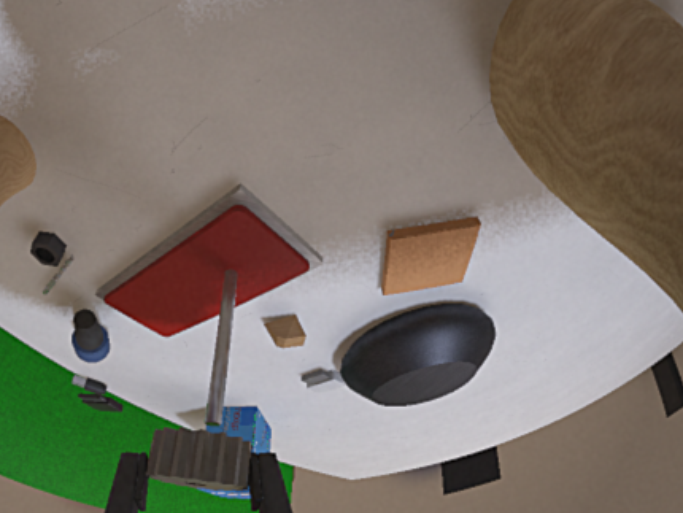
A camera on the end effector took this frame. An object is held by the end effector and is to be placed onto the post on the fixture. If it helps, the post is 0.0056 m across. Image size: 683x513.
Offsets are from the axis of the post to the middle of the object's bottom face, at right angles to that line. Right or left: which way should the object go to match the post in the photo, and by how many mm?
Right, 2.3 mm
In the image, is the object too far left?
Yes
